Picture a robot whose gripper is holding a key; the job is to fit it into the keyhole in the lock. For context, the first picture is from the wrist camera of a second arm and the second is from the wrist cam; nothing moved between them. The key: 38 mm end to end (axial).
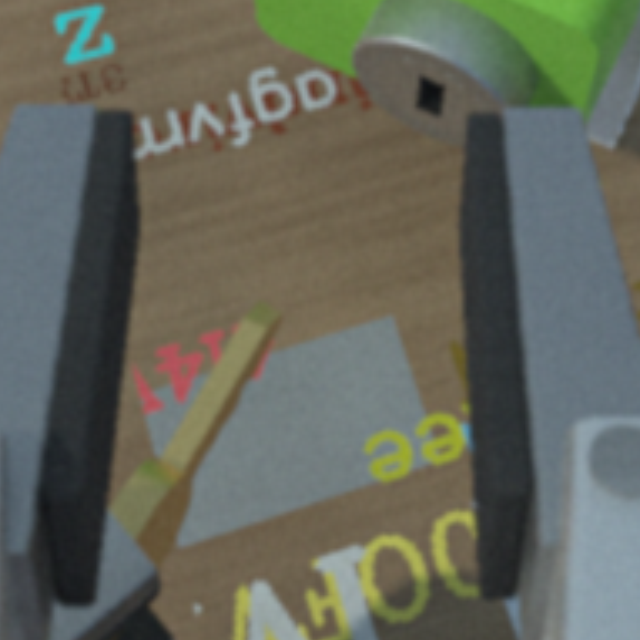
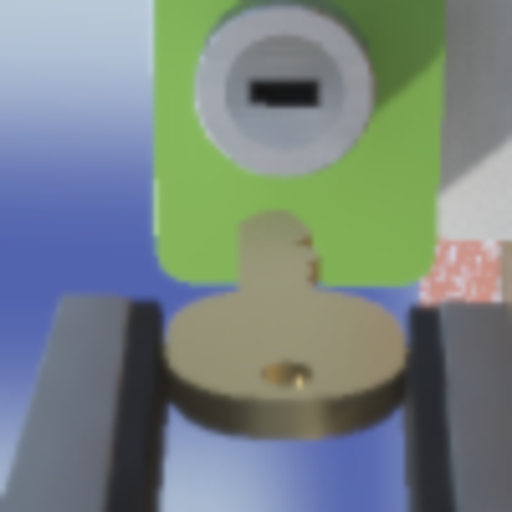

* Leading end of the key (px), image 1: [271, 310]
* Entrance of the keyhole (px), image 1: [430, 96]
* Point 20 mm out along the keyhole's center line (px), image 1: [349, 245]
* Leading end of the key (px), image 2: [276, 222]
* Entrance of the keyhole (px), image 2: [284, 92]
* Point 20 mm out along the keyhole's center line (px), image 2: [280, 149]
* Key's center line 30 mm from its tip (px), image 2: [286, 371]
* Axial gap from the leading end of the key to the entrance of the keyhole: 30.1 mm
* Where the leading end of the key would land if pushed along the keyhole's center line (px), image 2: [283, 127]
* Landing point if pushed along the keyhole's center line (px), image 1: [398, 81]
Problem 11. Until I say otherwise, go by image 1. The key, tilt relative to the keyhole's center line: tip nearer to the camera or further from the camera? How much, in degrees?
Nearer, 3°
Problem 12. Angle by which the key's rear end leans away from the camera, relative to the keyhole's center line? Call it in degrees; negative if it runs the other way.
3
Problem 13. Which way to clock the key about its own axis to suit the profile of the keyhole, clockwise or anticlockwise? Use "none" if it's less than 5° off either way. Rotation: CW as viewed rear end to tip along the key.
none
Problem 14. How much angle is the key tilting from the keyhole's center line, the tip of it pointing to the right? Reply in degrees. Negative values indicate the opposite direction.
2
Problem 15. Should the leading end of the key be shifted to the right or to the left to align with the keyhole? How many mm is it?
Right, 4.0 mm
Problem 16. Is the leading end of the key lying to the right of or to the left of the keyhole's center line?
Left
